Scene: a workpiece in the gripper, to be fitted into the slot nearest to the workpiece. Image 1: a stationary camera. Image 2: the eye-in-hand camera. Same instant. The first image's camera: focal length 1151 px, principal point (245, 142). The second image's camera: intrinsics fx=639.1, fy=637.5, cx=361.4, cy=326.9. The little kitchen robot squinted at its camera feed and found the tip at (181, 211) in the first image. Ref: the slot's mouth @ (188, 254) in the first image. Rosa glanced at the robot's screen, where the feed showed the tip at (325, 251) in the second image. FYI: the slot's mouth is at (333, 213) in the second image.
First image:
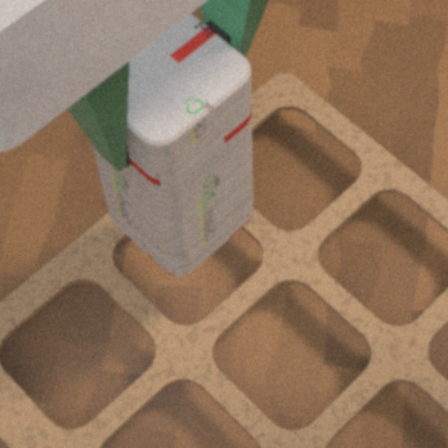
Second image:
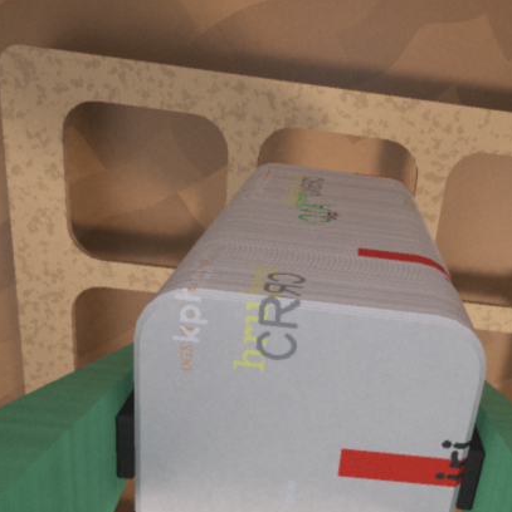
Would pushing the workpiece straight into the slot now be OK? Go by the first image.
Yes. It's lined up and straight, so guide it straight in.
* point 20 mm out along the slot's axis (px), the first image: (184, 230)
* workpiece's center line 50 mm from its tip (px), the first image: (171, 134)
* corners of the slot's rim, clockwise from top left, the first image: (101, 254), (191, 179), (274, 255), (184, 336)
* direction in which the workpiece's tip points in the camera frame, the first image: [0.01, 0.52, 0.85]
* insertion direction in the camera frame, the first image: [0.01, 0.52, 0.85]
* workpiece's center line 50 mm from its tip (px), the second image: (315, 336)
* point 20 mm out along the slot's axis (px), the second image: (331, 231)
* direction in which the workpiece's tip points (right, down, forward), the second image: [-0.02, -0.39, 0.92]
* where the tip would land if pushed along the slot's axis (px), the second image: (329, 215)
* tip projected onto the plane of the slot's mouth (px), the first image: (187, 258)
